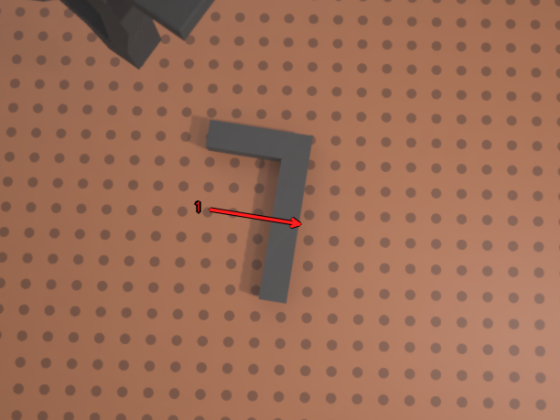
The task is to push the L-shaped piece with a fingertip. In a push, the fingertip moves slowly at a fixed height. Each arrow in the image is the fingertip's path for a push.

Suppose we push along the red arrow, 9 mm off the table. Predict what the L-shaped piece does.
It slides, and turns counterclockwise by about 25° (seen from above).
